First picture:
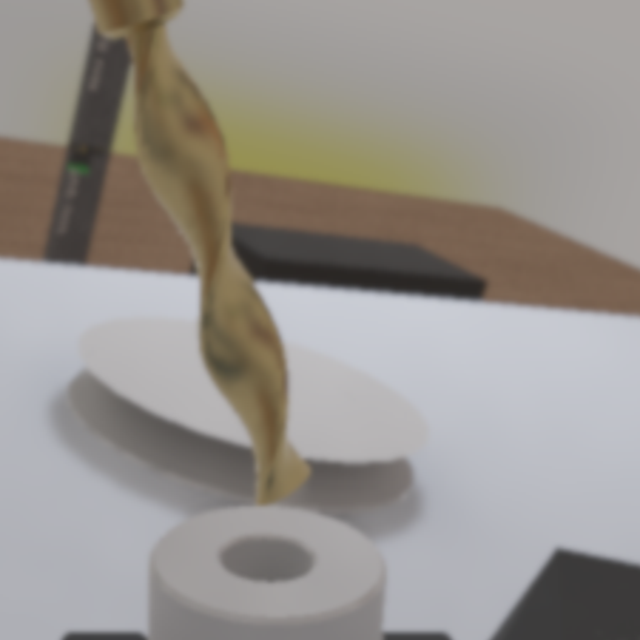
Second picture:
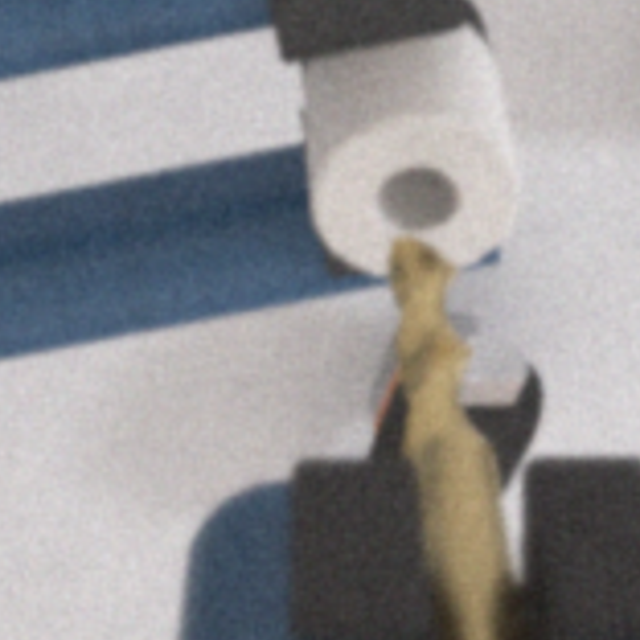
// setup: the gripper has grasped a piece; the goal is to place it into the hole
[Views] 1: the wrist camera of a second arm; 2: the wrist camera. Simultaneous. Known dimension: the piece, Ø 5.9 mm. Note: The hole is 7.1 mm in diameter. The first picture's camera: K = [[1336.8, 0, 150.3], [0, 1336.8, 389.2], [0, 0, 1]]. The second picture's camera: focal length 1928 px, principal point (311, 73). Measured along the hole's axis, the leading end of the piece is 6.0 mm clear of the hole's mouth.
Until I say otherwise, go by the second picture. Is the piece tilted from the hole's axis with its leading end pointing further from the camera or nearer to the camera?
further
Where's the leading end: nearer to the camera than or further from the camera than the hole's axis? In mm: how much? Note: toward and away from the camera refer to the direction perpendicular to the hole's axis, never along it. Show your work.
The second picture: leading end at (421, 257), hole at (417, 201)
The first picture: leading end at (283, 486), hole at (267, 557)
Let g be the gap along the axis, d the offset away from the second picture's camera, and s the offset to the right in the second picture
s ≈ -0.3 mm
In the second picture it looks 4.6 mm out along the axis: 0.63 g + 0.77 d = 4.6
In the first picture it looks 5.2 mm out along the axis: 0.88 g + 0.04 d + 0.48 s = 5.2
Solving: g = 6.0 mm, d = 1.0 mm
Answer: 1.0 mm further
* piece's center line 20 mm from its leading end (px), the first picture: (206, 233)
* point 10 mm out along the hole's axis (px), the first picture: (271, 435)
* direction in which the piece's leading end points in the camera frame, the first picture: [0.30, 0.89, 0.35]
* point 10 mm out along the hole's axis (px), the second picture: (429, 279)
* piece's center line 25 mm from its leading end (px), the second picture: (441, 399)
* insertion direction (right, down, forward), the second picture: [-0.05, -0.57, 0.82]
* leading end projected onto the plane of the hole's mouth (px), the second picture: (414, 210)
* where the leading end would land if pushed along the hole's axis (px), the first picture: (280, 559)
